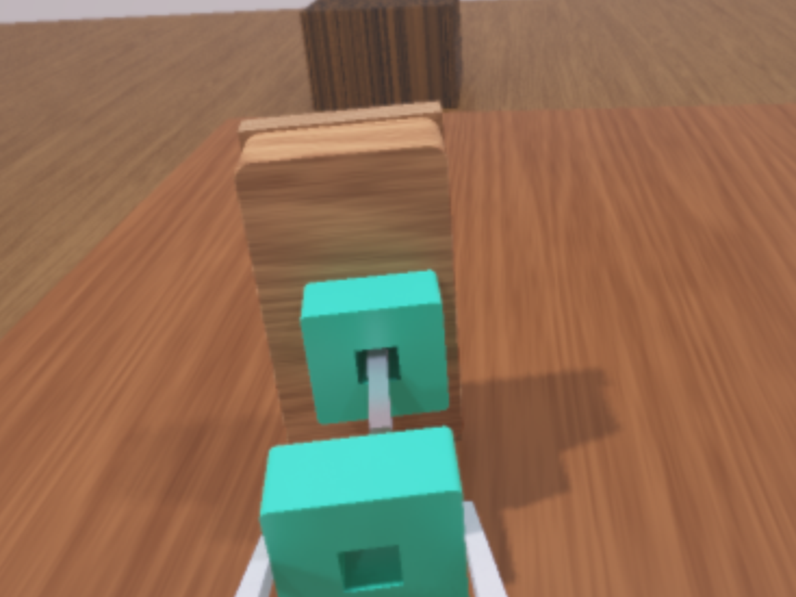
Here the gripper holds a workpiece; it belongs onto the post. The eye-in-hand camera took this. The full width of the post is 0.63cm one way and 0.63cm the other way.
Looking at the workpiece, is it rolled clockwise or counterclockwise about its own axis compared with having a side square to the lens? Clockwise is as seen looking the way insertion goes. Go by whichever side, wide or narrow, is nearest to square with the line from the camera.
counterclockwise

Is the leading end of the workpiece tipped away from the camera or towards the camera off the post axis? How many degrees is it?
0.0°

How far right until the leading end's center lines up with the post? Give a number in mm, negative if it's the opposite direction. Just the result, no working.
3.8

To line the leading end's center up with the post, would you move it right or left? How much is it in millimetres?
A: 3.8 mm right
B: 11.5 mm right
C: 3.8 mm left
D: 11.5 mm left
A

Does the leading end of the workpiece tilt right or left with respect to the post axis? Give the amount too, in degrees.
0.0°

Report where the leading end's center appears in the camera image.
[369, 500]

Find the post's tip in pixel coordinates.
[381, 435]

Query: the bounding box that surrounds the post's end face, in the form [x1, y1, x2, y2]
[369, 426, 392, 444]

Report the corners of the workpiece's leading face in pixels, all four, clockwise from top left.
[267, 446], [451, 425], [459, 548], [294, 569]

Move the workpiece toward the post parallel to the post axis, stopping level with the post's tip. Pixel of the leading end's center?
[368, 434]

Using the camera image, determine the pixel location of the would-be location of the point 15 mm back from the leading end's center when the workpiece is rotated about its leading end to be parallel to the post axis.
[370, 553]

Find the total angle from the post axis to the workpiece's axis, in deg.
0.1°
